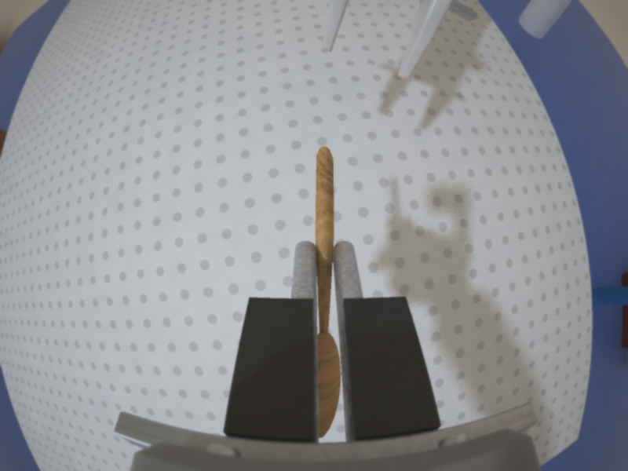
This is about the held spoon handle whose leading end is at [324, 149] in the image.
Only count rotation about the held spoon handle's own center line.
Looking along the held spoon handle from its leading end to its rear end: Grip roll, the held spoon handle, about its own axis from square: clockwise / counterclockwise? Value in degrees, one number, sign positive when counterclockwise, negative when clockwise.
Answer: -31

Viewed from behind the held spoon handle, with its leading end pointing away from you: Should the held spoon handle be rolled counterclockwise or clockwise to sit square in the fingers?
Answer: clockwise

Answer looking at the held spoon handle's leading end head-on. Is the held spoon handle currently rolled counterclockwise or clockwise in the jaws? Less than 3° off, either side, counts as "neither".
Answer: clockwise
